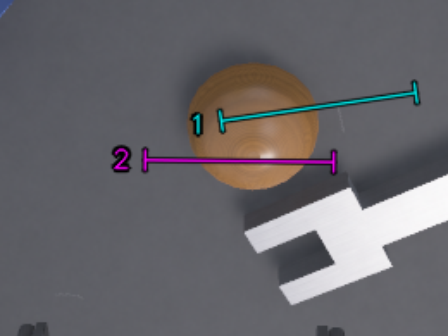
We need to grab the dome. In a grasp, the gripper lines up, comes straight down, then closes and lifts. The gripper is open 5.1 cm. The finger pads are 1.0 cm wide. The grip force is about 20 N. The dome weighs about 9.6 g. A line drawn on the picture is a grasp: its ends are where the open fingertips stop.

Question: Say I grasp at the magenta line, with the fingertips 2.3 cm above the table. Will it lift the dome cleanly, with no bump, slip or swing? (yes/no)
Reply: no
